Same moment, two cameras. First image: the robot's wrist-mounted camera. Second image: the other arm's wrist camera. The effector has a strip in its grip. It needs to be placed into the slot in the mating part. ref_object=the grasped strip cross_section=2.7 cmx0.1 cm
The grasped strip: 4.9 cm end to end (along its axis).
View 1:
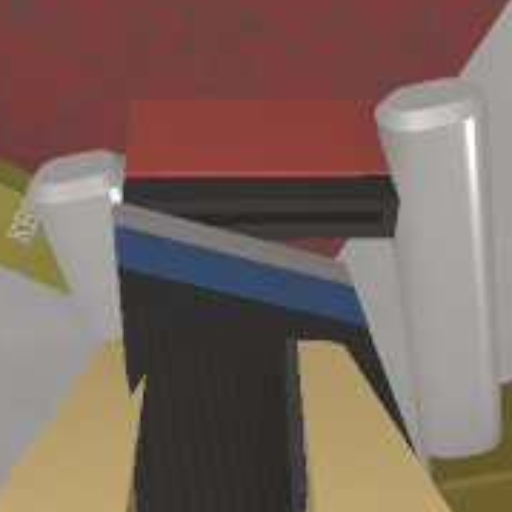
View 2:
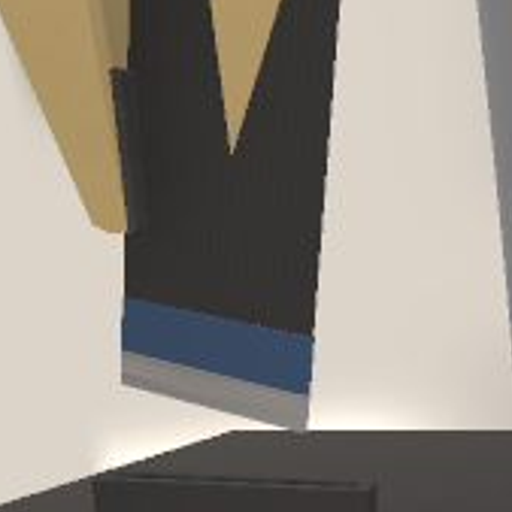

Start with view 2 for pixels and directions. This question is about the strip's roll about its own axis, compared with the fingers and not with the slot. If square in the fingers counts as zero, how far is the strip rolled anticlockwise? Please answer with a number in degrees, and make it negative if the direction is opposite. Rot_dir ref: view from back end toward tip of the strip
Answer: -23.5

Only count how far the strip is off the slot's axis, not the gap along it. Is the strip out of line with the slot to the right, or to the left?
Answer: left

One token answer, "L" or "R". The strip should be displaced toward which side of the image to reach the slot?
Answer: R

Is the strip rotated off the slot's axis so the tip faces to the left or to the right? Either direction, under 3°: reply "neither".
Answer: left

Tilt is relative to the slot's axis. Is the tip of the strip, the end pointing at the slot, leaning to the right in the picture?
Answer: No

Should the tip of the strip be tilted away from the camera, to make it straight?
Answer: No

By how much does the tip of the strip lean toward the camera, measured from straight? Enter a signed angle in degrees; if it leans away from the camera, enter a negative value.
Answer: -2.8°

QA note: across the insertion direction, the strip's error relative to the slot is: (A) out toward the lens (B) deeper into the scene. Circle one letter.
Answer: B

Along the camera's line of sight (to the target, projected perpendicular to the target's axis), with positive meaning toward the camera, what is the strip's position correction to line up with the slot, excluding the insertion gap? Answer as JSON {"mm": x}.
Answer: {"mm": 4.3}

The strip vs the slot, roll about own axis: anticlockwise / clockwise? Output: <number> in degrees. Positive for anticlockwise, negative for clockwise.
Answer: -23.2
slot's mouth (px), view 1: [261, 220]
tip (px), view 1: [233, 236]
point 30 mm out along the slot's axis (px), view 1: [284, 422]
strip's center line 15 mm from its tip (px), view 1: [258, 336]
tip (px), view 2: [209, 406]
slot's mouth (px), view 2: [233, 479]
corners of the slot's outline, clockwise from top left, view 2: [113, 476], [119, 472], [357, 482], [353, 486]
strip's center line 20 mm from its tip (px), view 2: [217, 219]
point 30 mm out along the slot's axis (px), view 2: [220, 191]
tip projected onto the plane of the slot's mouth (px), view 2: [212, 470]
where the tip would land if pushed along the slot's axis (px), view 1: [231, 196]
